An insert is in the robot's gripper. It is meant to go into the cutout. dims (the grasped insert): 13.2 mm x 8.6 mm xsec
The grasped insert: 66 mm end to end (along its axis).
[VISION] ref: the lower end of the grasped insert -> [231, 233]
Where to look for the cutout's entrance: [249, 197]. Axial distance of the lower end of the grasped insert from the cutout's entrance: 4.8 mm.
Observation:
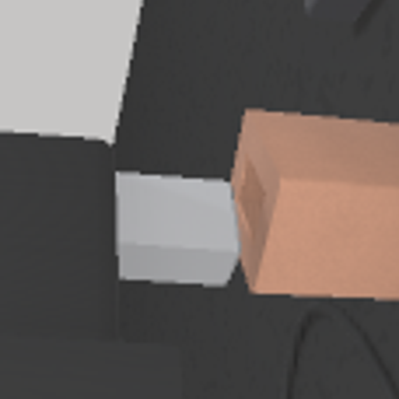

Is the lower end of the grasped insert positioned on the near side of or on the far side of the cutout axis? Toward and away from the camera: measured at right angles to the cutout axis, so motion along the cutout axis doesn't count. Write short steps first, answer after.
Tip at [231, 233], cutout at [249, 197]
Gap along the axis ≈ 4.8 mm
Pushed straight in, it lands at [262, 235]
Its miss has a component of 14.8 px to the near side
Scale that way ≈ 1.78 px/mm
Offset = 14.8 / 1.78 = 8.3 mm
Final answer: Near side

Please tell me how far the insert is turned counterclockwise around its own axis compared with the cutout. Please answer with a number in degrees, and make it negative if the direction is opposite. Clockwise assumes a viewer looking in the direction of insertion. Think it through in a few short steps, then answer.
Across its tip, its midline runs from [227, 203] to [235, 265]
Matched to the cutout, that would run from [224, 213] to [238, 255]
So it's rolled about 20° clockwise
Final answer: -20

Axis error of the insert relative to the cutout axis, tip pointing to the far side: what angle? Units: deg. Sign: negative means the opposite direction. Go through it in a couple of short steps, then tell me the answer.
If it were straight, the insert would be seen about 75° from end-on
It's seen about 75° from end-on
Its back end leans 75 - 75 = 0°
Final answer: 0

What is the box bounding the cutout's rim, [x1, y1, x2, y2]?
[236, 154, 264, 243]

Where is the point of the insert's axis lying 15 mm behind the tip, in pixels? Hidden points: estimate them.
[133, 226]

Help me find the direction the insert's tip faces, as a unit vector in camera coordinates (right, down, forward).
[1.00, 0.08, 0.00]

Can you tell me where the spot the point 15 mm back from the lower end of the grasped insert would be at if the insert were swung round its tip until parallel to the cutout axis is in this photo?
[133, 227]
